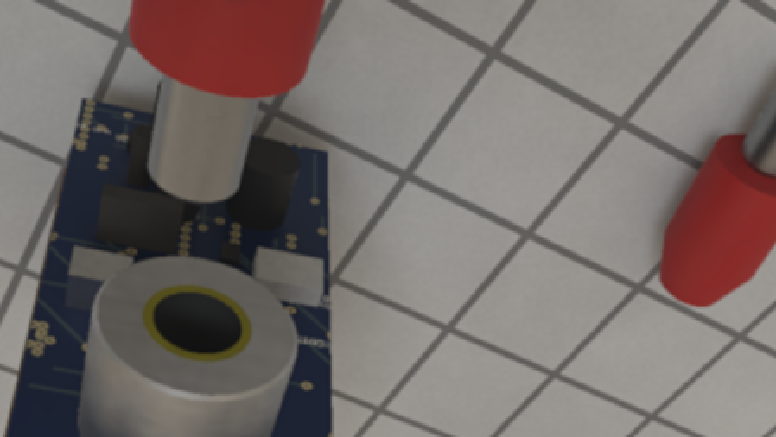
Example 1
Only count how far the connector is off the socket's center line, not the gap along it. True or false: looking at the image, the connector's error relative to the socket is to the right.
False

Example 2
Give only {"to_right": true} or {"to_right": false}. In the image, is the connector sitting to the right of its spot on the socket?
{"to_right": false}

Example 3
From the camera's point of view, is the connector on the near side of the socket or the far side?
The far side.
